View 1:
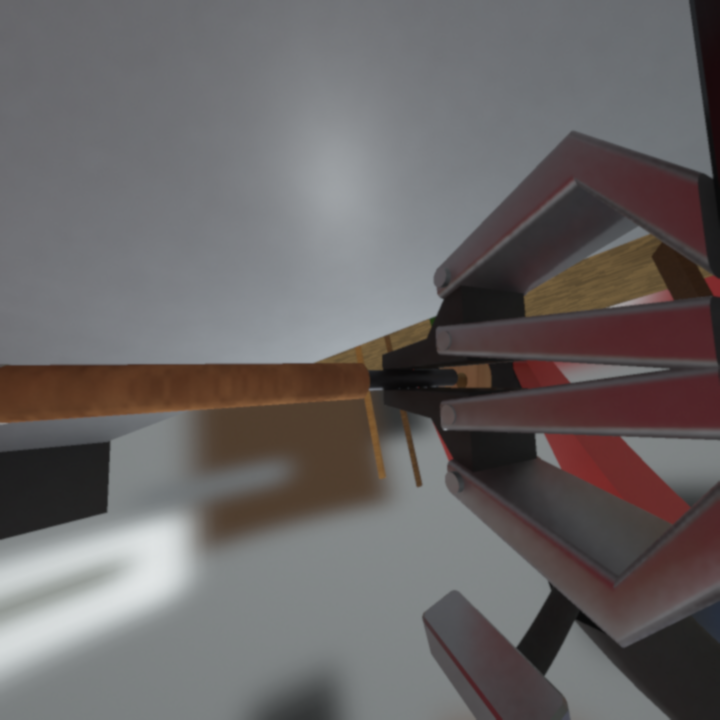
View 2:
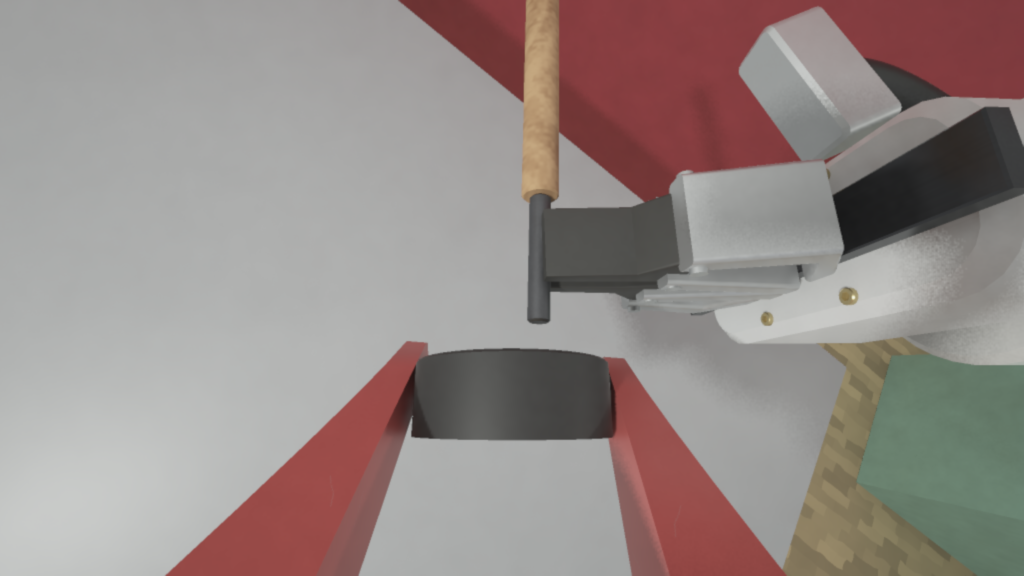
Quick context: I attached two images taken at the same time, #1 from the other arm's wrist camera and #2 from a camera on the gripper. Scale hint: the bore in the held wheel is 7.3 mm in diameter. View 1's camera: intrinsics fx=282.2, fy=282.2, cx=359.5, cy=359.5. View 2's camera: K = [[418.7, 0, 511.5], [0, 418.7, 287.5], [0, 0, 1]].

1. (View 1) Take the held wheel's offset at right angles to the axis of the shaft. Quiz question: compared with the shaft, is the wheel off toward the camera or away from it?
Away from it
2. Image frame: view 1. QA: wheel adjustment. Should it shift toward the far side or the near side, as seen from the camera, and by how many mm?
Near side, 7.7 mm
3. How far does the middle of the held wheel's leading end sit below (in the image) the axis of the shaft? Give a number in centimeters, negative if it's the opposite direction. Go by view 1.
0.17
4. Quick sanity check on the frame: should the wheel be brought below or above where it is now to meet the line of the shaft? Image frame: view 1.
Above
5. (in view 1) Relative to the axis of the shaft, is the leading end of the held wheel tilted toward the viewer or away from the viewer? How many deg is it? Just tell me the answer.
1 degree away
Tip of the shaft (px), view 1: (452, 377)
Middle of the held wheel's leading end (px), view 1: (461, 380)
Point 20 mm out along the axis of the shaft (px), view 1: (487, 375)
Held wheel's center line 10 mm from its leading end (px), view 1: (477, 381)
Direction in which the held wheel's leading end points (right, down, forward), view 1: [-0.91, -0.05, -0.42]
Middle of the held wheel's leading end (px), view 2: (512, 363)
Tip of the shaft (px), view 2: (538, 322)
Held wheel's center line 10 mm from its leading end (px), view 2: (512, 399)
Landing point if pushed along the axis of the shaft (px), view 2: (513, 320)
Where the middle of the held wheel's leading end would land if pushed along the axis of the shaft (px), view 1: (440, 381)
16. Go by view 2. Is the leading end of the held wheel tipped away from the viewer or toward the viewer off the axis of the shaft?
Away
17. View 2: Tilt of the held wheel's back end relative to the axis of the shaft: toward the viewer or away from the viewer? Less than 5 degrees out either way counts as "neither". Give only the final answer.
neither
